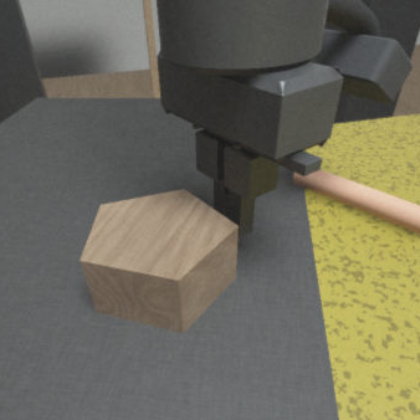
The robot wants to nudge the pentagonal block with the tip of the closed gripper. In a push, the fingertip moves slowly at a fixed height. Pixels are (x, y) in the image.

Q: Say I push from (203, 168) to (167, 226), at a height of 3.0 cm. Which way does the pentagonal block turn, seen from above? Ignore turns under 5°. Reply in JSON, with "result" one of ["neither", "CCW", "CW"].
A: {"result": "neither"}
